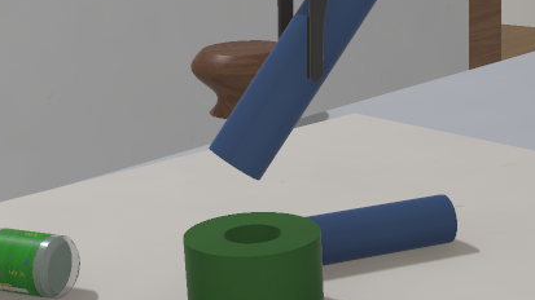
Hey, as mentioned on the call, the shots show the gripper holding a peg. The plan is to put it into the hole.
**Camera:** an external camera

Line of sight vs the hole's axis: 71°
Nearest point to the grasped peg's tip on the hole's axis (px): (247, 149)

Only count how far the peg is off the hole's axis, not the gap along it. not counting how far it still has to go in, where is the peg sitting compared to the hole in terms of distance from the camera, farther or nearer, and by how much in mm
nearer, 16.9 mm

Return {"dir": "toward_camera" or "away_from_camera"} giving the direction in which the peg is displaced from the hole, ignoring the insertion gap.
{"dir": "toward_camera"}
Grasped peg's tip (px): (234, 164)
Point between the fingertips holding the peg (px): (300, 64)
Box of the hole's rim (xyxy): [223, 224, 282, 243]
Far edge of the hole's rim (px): (252, 224)
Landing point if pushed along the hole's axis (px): (239, 251)
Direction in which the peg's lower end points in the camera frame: [-0.55, 0.83, 0.07]
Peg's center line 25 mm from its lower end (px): (278, 96)

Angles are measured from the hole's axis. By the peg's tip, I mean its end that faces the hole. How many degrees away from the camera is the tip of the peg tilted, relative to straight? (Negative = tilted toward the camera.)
-9°

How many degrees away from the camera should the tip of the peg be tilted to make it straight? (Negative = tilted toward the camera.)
9°

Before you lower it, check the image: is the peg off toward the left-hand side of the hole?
Yes

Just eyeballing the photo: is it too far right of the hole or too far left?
It's too far left.
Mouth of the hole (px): (252, 233)
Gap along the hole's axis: 28.9 mm
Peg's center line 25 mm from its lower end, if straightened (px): (229, 85)
